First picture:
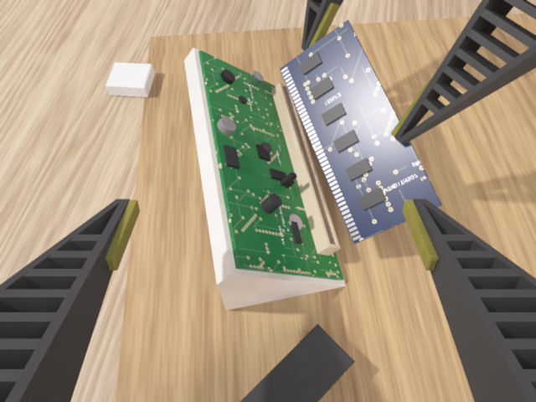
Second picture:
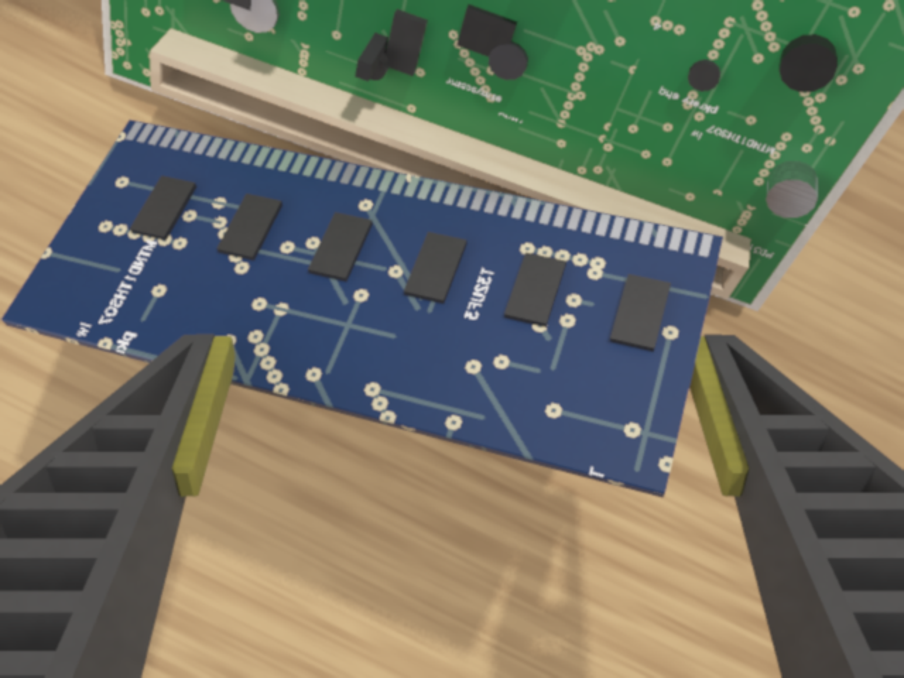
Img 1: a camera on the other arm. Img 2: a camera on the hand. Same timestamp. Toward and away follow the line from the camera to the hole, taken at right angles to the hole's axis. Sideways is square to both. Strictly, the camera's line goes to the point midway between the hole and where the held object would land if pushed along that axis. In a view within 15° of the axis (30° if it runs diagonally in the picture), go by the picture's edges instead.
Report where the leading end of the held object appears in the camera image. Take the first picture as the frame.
(314, 150)
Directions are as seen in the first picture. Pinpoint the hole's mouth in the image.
(306, 156)
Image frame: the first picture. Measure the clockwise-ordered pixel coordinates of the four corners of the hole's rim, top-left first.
(282, 85), (288, 88), (336, 244), (330, 243)
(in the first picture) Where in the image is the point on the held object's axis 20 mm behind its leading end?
(353, 128)
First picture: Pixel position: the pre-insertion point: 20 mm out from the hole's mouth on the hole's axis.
(336, 131)
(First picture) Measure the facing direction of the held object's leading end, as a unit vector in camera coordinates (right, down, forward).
[-0.78, 0.44, 0.44]
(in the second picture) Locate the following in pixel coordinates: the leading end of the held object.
(405, 176)
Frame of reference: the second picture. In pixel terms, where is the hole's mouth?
(444, 177)
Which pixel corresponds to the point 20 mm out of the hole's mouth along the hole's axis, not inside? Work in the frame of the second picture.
(407, 260)
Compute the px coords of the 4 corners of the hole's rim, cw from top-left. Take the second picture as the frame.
(162, 64), (731, 271), (720, 288), (162, 85)
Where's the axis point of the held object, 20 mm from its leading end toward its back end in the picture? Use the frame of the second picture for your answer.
(356, 286)
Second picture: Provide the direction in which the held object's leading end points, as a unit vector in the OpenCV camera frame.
[0.31, -0.83, 0.47]
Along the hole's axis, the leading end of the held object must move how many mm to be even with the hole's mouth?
8.9 mm
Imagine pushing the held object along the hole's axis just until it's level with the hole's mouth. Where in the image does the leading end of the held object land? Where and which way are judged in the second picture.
(421, 141)
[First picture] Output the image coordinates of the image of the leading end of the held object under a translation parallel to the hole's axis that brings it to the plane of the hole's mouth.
(301, 161)
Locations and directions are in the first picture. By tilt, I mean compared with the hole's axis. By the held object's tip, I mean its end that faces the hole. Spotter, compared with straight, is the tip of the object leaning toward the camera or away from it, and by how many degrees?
Toward the camera, 10°
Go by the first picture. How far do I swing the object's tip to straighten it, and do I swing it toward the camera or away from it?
10°, away from the camera
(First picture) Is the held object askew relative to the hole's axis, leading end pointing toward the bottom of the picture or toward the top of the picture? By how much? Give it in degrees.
9° up
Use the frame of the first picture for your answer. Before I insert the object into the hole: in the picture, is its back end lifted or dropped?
Dropped
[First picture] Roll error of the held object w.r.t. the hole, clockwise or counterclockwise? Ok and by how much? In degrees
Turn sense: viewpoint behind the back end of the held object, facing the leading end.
15° counterclockwise
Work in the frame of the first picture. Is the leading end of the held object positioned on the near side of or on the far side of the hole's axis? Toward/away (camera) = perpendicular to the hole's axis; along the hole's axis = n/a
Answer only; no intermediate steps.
Near side
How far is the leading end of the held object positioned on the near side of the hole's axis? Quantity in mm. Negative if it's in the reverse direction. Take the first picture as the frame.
6.9
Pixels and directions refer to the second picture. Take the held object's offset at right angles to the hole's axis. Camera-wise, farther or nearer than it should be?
Nearer
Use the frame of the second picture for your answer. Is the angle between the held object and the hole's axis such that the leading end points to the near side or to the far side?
Near side
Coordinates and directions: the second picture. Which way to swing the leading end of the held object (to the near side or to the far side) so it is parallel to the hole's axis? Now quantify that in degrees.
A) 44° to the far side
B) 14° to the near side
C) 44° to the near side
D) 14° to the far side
D
